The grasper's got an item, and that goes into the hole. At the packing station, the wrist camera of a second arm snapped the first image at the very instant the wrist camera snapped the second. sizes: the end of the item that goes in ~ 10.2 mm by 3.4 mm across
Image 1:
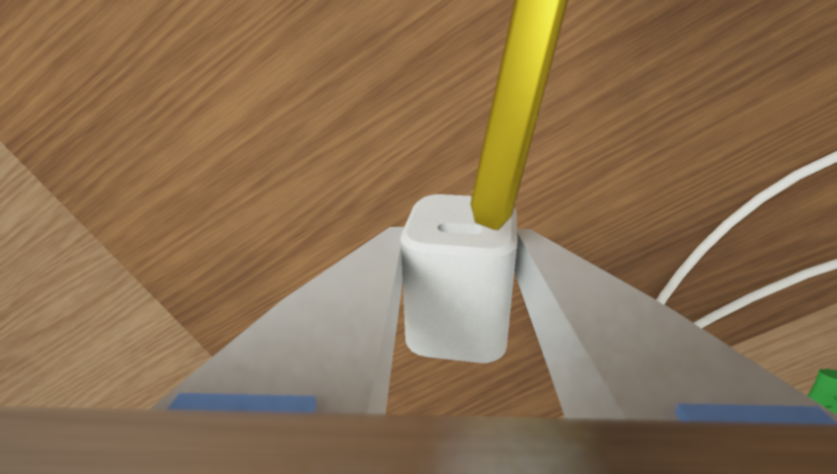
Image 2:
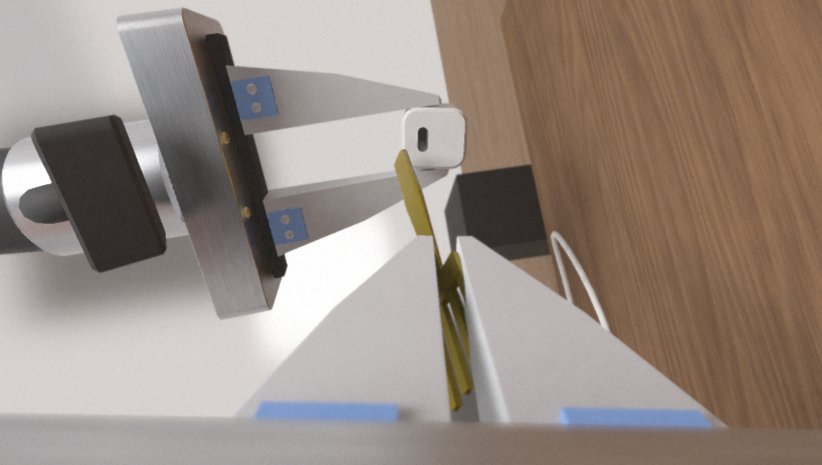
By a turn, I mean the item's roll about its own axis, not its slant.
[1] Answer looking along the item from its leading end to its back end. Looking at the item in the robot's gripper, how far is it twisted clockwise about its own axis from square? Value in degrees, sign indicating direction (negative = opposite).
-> -25
